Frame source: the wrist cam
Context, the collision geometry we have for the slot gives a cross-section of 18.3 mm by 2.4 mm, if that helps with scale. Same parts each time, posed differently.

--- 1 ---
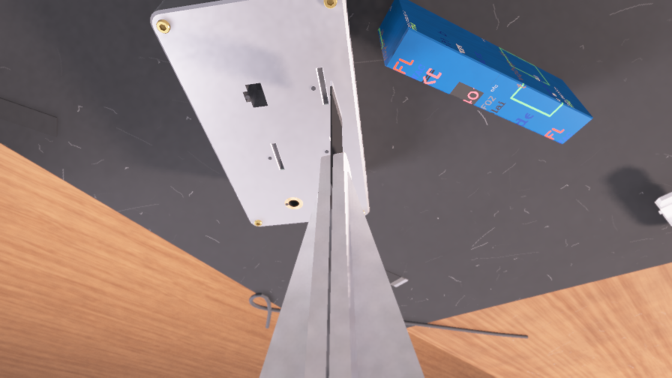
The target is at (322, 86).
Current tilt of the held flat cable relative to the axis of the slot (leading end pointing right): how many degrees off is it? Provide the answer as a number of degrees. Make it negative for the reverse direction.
0
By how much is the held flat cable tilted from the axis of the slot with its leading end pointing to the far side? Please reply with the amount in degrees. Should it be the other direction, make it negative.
0
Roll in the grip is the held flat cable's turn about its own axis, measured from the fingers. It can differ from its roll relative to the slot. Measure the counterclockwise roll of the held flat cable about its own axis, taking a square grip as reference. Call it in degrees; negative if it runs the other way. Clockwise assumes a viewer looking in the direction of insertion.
0
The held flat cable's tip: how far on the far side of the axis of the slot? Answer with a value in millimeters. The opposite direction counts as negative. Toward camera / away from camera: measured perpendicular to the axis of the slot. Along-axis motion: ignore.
-1.3

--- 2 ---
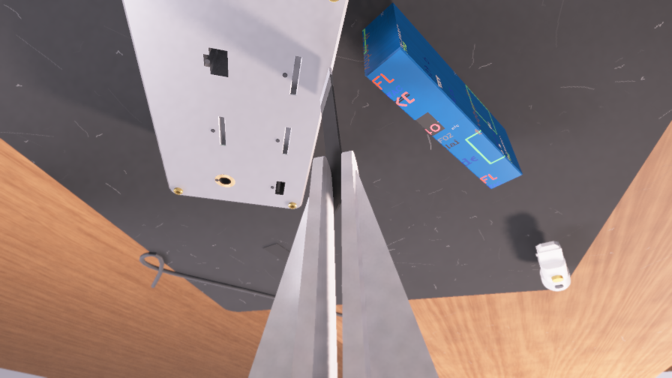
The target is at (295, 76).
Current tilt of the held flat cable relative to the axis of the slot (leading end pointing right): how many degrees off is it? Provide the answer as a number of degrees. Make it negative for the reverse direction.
-7
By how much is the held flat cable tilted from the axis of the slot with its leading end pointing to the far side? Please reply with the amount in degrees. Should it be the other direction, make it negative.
-4
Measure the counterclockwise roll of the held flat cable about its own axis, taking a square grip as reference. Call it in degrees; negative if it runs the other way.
-28
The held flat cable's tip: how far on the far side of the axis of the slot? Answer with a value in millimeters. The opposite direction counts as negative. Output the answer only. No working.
0.5

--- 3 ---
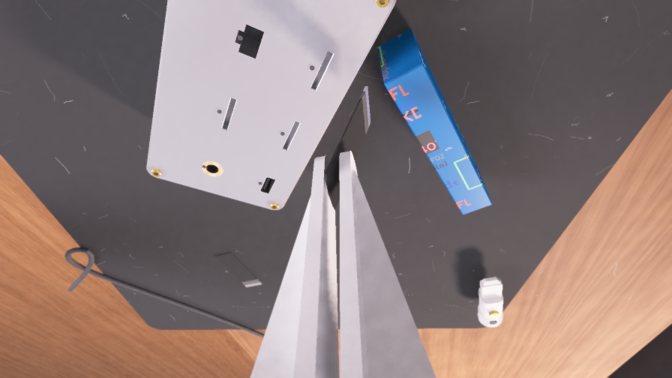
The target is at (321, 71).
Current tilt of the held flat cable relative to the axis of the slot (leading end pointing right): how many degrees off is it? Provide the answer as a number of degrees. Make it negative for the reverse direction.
16
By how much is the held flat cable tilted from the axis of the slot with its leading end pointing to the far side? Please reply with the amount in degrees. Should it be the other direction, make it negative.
5
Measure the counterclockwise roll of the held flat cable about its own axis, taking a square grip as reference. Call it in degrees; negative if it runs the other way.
-6
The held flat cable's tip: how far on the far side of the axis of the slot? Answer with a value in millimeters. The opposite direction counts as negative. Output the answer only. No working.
11.5

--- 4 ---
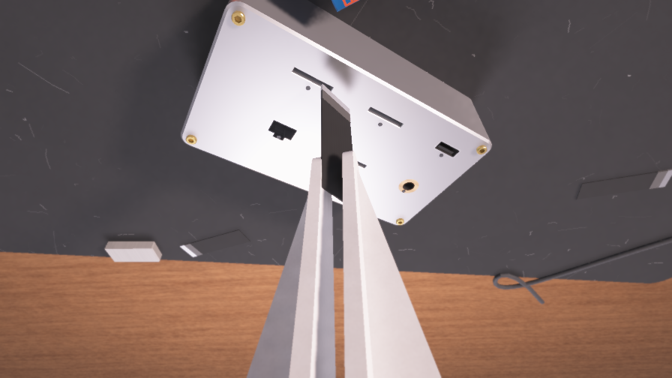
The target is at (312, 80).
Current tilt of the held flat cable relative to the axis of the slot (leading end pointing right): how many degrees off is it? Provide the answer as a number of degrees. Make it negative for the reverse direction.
-1
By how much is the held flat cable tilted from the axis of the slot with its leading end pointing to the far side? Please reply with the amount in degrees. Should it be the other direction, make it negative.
-1
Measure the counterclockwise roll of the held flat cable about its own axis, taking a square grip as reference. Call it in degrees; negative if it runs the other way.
29
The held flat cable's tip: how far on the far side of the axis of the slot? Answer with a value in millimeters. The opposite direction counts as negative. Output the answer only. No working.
5.0

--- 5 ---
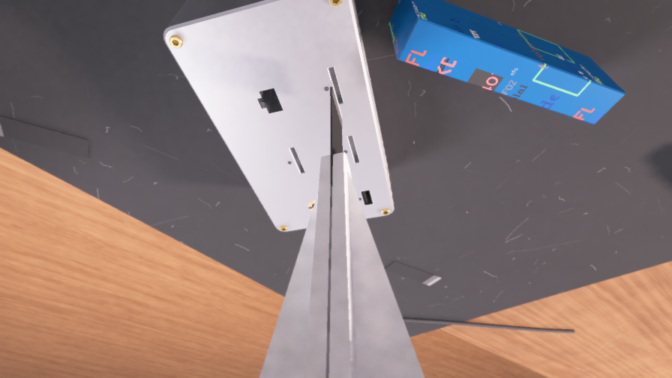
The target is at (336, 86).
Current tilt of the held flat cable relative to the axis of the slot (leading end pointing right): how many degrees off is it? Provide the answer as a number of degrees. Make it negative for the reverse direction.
0
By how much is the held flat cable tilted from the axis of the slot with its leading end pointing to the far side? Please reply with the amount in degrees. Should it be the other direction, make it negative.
0
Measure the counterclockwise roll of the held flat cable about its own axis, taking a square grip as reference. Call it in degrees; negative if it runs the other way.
0
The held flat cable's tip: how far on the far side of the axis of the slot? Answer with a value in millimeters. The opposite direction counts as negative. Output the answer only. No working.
0.0

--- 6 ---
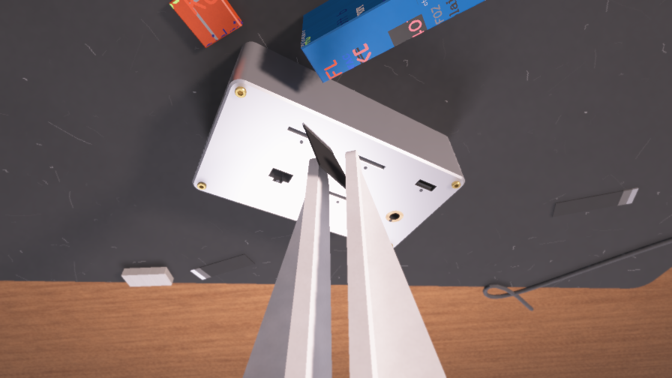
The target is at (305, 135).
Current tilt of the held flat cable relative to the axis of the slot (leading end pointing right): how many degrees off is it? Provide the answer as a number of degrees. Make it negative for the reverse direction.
-7
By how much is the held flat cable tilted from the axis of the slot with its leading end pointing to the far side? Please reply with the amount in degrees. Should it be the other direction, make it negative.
23
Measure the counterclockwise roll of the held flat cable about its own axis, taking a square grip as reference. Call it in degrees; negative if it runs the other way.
31
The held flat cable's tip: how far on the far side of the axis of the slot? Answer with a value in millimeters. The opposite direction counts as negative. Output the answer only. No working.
-10.1

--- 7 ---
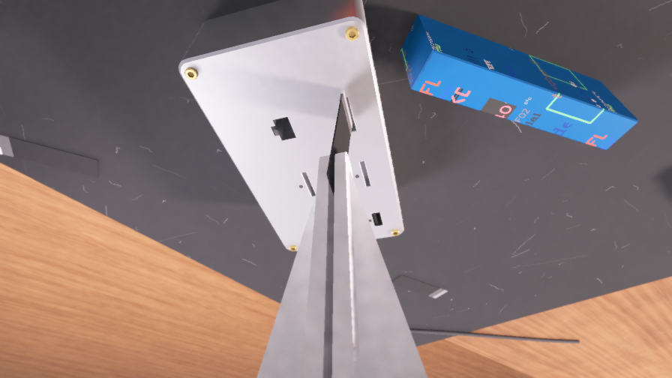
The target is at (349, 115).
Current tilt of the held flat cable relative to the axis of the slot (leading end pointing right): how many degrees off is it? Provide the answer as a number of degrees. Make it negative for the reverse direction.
5
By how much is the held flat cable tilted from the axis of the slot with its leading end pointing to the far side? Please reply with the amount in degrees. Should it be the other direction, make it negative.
6
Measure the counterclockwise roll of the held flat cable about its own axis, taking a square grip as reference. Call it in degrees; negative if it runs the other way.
0
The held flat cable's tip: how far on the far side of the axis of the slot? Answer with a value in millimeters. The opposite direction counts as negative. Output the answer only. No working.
-5.1
